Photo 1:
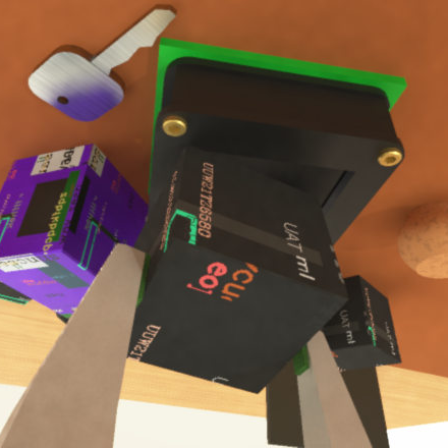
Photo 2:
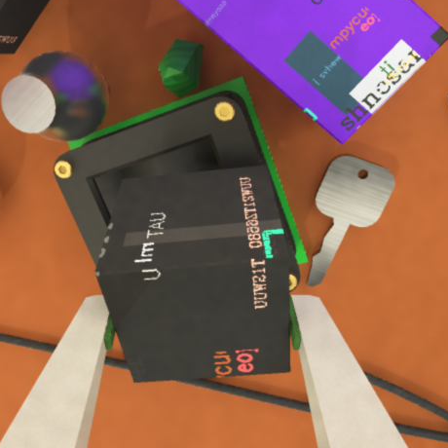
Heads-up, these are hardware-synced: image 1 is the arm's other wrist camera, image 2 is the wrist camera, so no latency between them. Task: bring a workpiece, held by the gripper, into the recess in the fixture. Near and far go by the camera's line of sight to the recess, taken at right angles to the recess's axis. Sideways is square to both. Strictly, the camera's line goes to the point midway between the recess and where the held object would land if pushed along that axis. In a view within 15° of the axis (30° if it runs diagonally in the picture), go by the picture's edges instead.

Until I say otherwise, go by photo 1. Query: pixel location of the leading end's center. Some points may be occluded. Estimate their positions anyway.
(222, 221)
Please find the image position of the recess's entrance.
(258, 204)
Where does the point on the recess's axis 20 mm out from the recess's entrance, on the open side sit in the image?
(259, 257)
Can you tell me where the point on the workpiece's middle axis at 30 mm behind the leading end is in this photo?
(222, 296)
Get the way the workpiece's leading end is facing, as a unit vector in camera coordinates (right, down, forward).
[0.00, -0.51, 0.86]
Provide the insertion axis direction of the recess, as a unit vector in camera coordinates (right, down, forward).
[0.03, -0.76, 0.65]
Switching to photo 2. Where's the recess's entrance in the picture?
(171, 219)
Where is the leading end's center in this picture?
(202, 226)
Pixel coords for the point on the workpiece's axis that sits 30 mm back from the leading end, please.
(202, 297)
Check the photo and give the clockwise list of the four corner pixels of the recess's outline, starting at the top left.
(90, 180), (208, 139), (253, 258), (139, 289)
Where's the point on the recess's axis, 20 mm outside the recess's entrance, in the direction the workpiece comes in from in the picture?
(158, 243)
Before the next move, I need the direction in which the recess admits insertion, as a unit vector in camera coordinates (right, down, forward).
[0.15, -0.24, 0.96]
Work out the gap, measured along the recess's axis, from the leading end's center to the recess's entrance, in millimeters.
10.0 mm
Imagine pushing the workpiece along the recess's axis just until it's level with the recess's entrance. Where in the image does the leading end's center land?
(206, 215)
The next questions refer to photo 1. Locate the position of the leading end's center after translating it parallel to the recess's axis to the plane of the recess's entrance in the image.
(223, 195)
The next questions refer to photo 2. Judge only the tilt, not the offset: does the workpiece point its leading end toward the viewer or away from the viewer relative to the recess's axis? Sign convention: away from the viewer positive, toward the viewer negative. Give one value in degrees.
-12
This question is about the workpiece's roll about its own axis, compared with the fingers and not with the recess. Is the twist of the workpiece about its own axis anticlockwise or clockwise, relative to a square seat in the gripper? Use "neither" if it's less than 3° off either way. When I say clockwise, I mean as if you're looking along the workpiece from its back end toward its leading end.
anticlockwise
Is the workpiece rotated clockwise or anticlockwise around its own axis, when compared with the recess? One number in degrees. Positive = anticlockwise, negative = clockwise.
-16
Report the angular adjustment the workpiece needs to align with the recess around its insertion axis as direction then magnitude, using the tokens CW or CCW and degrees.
CCW 16
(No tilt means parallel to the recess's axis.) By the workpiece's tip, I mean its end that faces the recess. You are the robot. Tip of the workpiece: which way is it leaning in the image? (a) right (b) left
b
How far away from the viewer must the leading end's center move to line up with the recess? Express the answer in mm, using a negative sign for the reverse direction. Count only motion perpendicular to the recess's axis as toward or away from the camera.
7.3
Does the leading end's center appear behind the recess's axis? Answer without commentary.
no
